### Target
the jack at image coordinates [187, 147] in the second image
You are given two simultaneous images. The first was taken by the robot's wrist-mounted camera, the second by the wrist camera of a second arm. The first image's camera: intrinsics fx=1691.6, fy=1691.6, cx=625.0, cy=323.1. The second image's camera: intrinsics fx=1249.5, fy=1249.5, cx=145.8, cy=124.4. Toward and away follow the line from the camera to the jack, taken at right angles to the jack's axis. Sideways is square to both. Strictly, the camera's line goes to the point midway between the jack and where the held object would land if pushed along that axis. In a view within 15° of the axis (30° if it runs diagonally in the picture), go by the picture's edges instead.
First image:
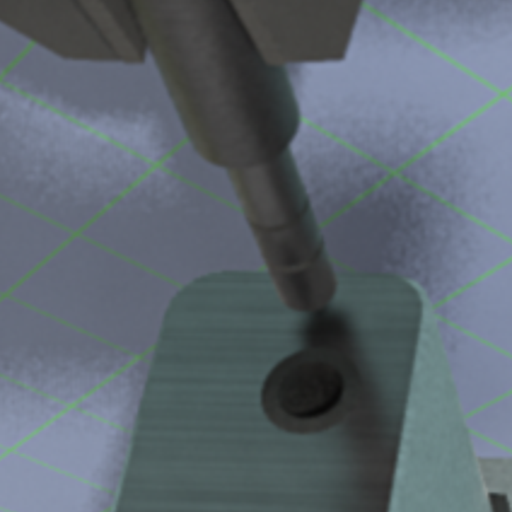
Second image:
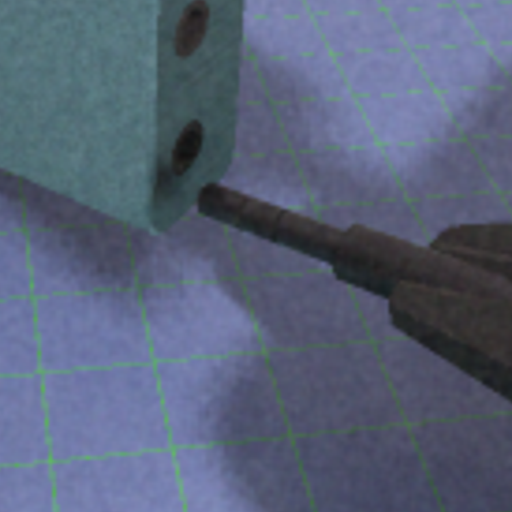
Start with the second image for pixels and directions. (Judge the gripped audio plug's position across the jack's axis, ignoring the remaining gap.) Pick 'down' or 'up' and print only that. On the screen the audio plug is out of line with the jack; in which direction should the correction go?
up
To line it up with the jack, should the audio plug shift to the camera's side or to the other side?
the camera's side
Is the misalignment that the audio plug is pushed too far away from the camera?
Yes
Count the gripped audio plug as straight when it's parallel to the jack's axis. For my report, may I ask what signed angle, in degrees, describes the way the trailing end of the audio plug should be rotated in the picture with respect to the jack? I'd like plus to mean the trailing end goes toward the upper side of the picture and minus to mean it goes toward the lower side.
-2°
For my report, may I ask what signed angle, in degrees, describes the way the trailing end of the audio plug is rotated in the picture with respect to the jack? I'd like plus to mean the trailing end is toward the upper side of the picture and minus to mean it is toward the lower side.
+2°
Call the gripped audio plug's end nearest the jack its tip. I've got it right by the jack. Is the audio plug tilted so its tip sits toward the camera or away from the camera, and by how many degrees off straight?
Tip away from the camera, 5°
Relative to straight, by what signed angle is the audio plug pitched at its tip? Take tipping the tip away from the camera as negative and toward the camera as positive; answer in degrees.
-5°
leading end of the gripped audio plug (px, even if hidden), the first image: (309, 290)
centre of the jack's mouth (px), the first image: (311, 390)
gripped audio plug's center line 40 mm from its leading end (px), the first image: (217, 52)
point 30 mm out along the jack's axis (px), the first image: (234, 211)
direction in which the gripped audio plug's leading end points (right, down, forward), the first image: [0.03, 0.49, 0.87]
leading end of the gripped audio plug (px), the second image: (203, 197)
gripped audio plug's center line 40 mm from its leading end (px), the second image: (402, 271)
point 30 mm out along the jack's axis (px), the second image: (338, 208)
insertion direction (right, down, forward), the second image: [-0.82, -0.33, 0.46]
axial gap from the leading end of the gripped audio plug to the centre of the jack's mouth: 3 mm
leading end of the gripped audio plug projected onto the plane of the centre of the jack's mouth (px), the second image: (189, 191)
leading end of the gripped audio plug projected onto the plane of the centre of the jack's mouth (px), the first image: (315, 306)
